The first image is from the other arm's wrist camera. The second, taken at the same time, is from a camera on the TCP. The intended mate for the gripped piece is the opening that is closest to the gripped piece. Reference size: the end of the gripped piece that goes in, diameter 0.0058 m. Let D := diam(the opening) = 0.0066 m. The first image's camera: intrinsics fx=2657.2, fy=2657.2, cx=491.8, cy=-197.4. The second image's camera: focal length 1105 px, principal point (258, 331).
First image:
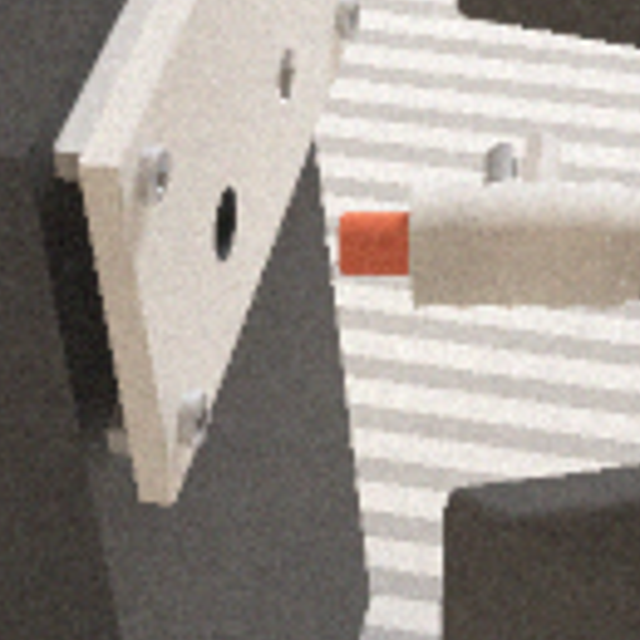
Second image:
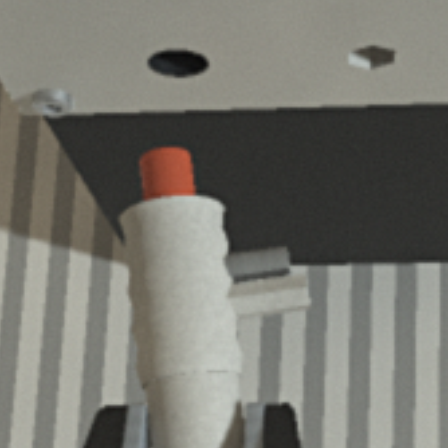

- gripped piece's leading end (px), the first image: (341, 244)
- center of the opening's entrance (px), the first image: (225, 224)
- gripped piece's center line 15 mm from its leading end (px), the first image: (502, 244)
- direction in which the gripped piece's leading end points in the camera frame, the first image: [-1.00, 0.01, 0.08]
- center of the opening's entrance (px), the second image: (178, 63)
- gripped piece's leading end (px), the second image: (164, 157)
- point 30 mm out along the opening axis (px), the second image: (175, 312)
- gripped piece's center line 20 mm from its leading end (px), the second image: (184, 325)
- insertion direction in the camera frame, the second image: [0.00, -0.98, 0.22]
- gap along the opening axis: 11.6 mm
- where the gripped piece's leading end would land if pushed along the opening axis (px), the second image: (166, 63)
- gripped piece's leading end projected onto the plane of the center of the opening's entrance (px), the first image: (221, 233)

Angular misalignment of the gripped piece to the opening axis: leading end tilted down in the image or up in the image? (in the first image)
down

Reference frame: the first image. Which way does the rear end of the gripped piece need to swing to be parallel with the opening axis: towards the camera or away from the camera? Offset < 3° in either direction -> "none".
towards

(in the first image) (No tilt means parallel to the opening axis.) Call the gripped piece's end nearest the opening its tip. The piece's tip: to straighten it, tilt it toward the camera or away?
Away, by 5°.

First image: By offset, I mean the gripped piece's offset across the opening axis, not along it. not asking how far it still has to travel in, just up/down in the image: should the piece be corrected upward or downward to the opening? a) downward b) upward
b

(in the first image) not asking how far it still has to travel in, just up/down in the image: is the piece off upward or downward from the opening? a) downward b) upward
a

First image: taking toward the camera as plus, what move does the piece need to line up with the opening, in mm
-1.1 mm

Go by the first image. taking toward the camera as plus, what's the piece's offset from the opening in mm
+1.1 mm

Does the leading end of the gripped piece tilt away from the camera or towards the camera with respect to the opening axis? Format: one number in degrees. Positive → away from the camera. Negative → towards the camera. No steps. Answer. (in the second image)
+1
